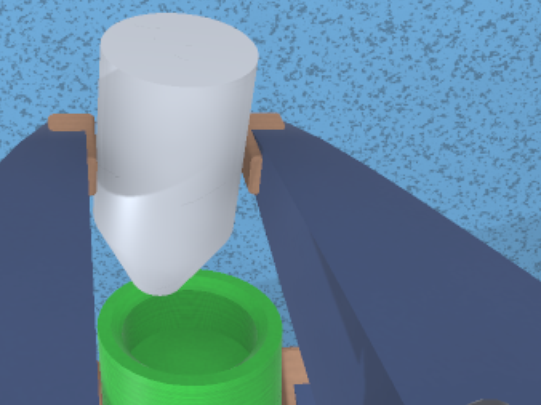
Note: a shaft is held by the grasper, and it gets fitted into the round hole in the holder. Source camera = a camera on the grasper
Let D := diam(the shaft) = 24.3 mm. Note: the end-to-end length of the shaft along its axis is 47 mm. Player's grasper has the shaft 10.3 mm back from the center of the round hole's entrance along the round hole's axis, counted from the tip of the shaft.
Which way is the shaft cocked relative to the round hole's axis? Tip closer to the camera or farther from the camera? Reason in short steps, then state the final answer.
If it were straight, the shaft would be seen about 56° from end-on
It's seen about 47° from end-on
Its tail end leans 56 - 47 = 9° closer to the camera, so its tip points farther from the camera
Answer: farther
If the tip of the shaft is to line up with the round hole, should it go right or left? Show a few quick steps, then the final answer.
Tip at (157, 276), round hole at (188, 320)
Gap along the axis ≈ 10.3 mm
Pushed straight in, it lands at (159, 324)
Its miss has a component of 29.5 px left
Scale that way ≈ 5.41 px/mm
Offset = 29.5 / 5.41 = 5.5 mm
Answer: right
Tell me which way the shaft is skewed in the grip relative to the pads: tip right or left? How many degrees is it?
1° left
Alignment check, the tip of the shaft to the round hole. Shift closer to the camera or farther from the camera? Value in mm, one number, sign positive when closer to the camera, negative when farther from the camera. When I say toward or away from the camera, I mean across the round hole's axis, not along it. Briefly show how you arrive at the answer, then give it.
Tip at (157, 276), round hole at (188, 320)
Gap along the axis ≈ 10.3 mm
Pushed straight in, it lands at (159, 324)
Its miss has a component of 3.3 px closer to the camera
Scale that way ≈ 3.44 px/mm
Offset = 3.3 / 3.44 = 1.0 mm
Answer: -1.0
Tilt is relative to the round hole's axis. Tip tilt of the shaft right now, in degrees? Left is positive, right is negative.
+6°
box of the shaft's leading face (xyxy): [131, 258, 183, 295]
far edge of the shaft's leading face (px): (157, 258)
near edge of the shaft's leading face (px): (156, 295)
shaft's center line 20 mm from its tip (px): (165, 187)
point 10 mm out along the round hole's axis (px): (187, 274)
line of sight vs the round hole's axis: 53°
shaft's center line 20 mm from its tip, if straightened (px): (152, 177)
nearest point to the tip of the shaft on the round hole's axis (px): (187, 272)
